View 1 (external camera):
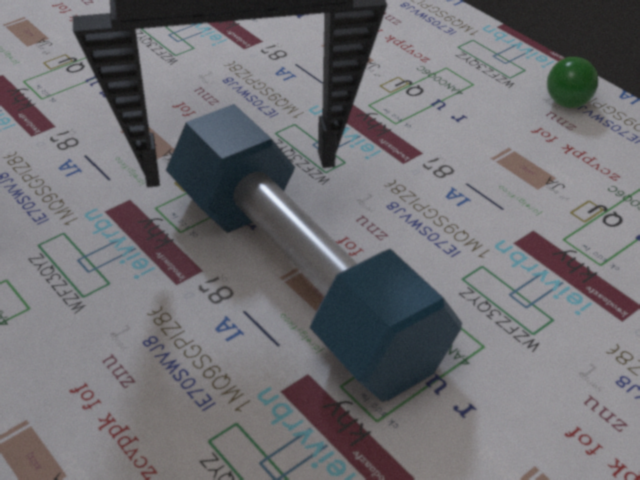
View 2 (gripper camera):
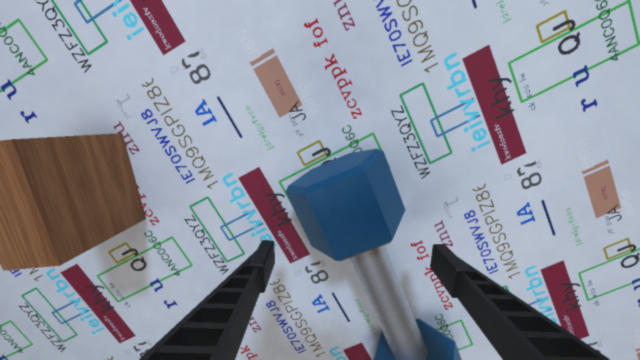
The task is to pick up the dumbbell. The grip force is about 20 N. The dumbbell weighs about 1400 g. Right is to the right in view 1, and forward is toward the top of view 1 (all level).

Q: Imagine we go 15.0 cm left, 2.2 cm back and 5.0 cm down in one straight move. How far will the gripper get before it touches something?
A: About 3.0 cm
